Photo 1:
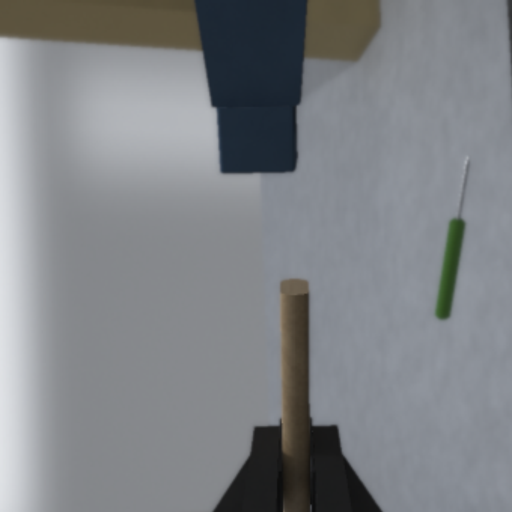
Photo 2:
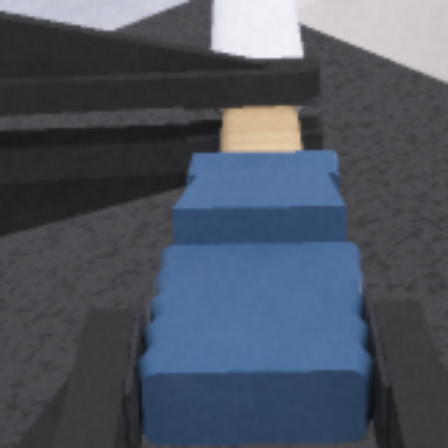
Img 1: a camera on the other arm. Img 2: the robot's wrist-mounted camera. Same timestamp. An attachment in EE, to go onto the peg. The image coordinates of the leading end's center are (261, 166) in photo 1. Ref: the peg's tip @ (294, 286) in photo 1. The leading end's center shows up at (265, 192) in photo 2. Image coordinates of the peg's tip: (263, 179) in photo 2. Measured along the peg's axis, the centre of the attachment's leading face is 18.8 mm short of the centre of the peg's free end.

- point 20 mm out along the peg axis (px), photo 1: (293, 157)
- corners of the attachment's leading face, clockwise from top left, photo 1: (231, 160), (298, 158), (295, 172), (219, 174)
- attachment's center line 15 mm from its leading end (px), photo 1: (257, 62)
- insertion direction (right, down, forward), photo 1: [0.01, 0.95, 0.31]
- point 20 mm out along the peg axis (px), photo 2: (265, 232)
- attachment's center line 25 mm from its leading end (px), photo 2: (261, 267)
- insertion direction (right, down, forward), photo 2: [-0.03, -0.33, 0.94]
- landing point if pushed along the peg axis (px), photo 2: (262, 145)
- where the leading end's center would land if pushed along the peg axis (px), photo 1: (264, 286)

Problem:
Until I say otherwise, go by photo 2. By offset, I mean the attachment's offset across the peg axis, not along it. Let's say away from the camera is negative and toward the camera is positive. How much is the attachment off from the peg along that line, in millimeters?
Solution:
+5 mm

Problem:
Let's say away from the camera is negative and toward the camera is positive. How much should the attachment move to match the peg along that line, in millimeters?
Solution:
-5 mm

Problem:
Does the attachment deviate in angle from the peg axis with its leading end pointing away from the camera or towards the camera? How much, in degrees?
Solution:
1° away

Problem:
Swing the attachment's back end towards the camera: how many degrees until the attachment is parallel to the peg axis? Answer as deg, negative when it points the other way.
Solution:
-1
